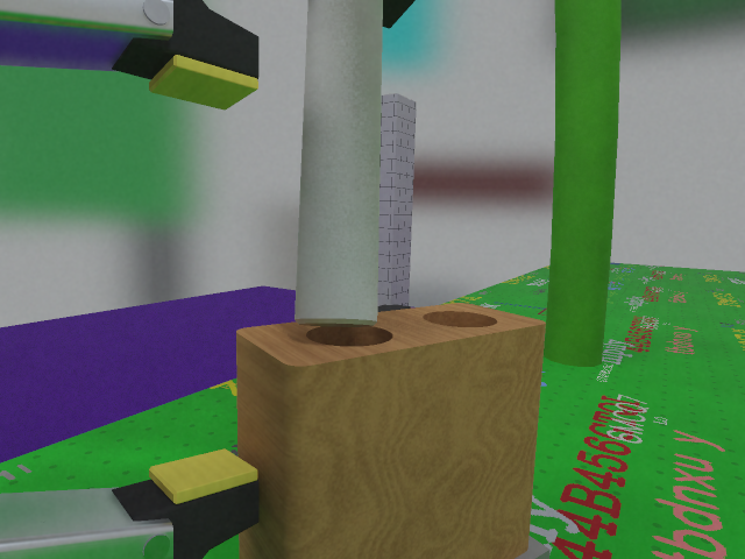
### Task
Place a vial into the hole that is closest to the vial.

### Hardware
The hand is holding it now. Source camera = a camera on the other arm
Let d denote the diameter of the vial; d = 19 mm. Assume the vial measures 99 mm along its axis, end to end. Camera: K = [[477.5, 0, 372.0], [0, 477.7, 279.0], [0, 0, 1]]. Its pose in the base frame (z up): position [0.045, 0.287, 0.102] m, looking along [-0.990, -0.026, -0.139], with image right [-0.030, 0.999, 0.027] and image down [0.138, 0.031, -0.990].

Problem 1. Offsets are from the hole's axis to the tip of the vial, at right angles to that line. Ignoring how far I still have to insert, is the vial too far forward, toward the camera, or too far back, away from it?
It's too far forward.
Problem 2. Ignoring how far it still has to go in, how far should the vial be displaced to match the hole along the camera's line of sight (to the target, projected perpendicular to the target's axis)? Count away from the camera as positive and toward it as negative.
+3.4 mm
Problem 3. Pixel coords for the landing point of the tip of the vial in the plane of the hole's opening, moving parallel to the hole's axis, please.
(335, 338)
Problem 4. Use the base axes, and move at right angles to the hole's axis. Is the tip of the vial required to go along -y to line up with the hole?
no
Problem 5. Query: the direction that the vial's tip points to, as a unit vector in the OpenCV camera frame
[-0.02, 0.99, -0.14]
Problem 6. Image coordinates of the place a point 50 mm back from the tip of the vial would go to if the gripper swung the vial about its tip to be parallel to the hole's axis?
(339, 98)
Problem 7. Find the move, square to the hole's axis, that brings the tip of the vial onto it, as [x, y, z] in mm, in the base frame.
[-3.7, 2.9, 0.0]
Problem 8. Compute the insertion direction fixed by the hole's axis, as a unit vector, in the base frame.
[0.00, 0.00, -1.00]
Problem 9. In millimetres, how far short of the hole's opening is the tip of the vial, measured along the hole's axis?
3.0 mm
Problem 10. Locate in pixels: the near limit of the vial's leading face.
(335, 323)
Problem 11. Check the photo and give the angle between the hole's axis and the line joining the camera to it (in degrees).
75°
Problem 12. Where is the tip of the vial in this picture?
(336, 325)
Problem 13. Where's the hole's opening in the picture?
(349, 334)
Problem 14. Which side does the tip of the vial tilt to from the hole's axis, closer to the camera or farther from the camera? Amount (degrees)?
closer, 16°
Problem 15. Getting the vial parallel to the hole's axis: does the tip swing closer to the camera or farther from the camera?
farther
